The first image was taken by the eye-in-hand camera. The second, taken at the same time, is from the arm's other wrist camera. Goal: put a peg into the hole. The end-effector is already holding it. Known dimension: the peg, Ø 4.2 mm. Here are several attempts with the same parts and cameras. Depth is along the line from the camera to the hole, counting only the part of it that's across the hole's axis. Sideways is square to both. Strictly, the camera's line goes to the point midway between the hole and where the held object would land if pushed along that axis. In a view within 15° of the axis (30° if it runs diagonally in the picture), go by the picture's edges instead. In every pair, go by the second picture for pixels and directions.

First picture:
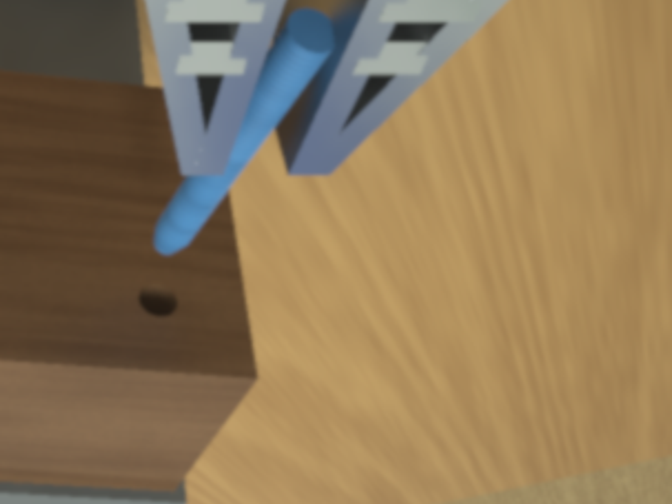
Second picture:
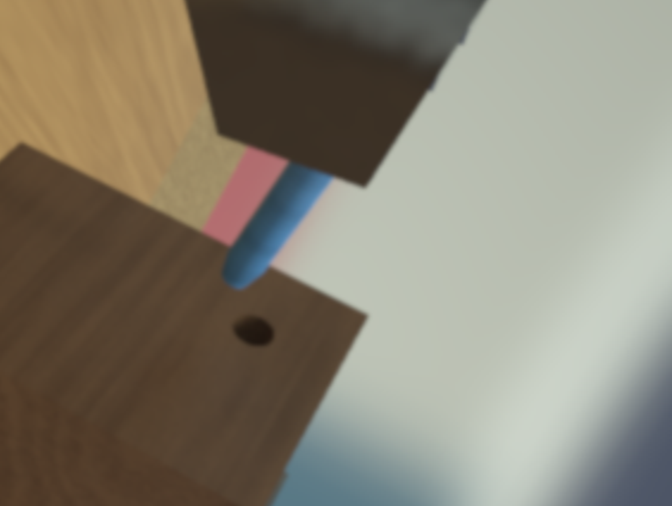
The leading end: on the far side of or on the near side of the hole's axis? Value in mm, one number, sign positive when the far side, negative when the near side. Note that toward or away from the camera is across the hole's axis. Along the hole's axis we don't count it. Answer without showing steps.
0.2
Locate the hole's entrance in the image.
(253, 330)

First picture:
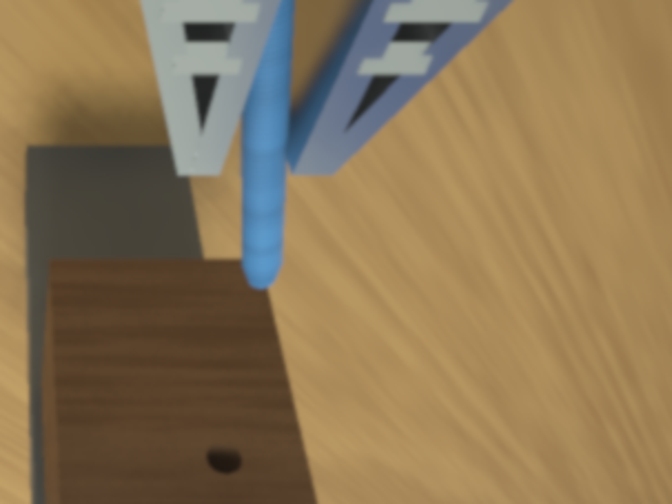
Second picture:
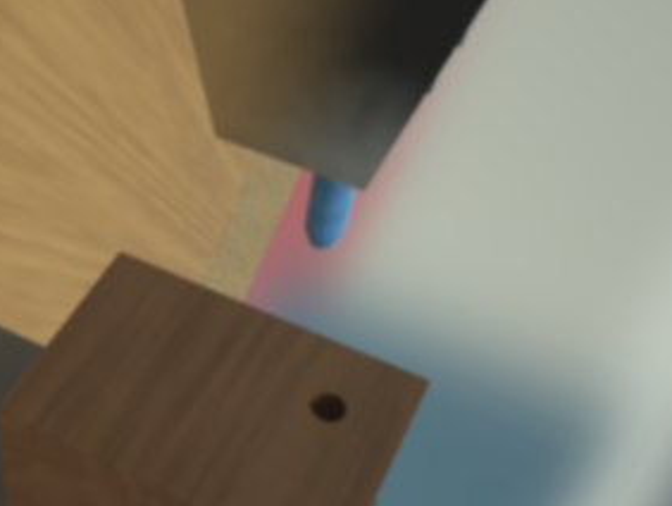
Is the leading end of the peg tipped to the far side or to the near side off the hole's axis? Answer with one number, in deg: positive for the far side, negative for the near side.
13
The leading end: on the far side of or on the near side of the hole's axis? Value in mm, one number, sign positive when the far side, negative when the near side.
0.5
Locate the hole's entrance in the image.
(328, 407)

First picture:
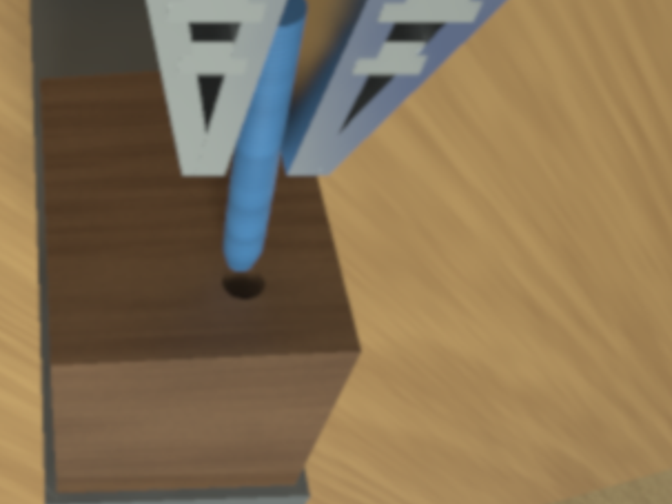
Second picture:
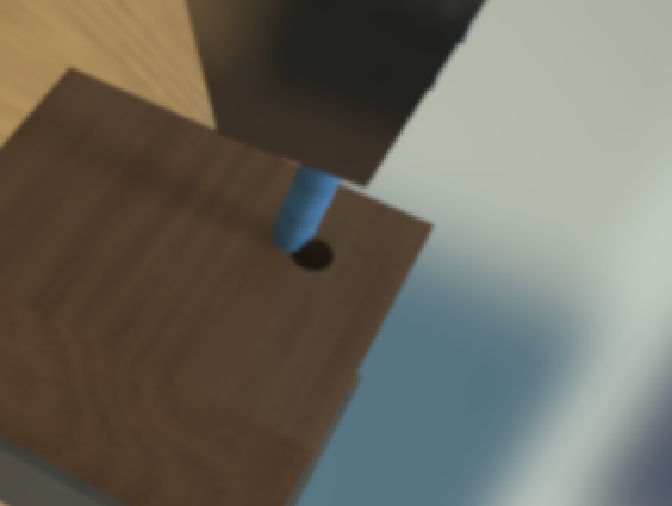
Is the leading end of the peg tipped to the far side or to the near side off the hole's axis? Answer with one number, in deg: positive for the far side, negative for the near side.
5
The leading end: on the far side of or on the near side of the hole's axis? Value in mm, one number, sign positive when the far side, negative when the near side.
0.4
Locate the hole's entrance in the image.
(311, 253)
